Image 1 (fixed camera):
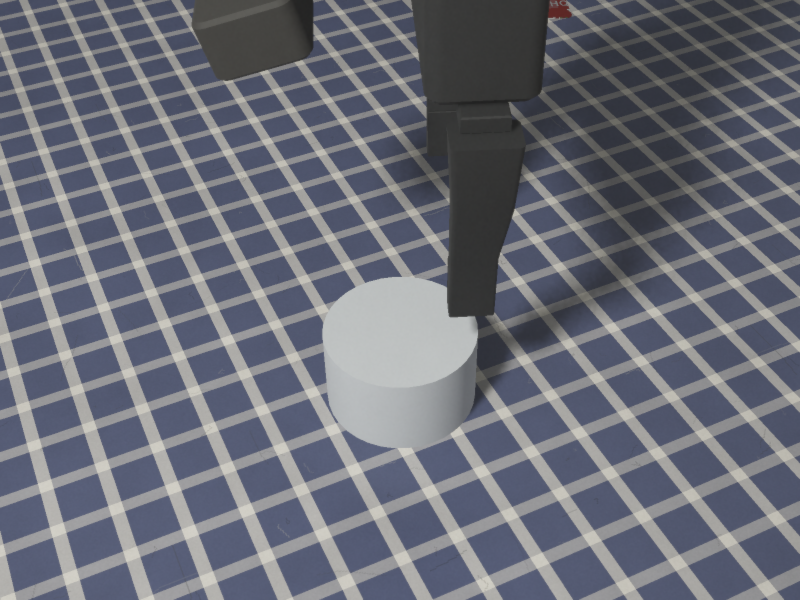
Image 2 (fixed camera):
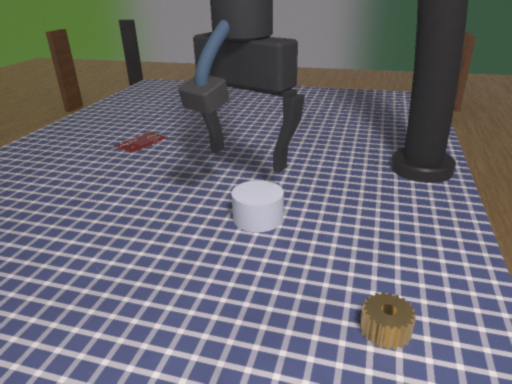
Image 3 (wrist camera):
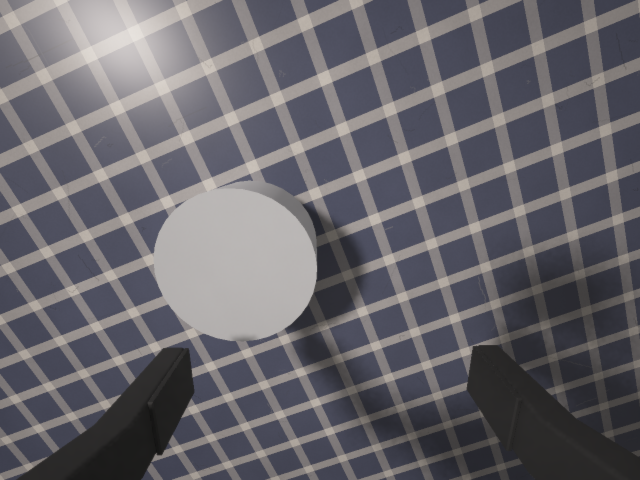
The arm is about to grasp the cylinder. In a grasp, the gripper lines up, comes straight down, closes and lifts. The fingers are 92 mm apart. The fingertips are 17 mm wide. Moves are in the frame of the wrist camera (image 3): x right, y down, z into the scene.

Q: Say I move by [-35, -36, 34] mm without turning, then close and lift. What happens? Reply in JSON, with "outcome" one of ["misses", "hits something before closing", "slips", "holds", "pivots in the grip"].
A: {"outcome": "holds"}

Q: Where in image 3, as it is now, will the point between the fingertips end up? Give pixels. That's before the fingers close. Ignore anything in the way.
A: [250, 255]

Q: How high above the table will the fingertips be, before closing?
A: 18 mm
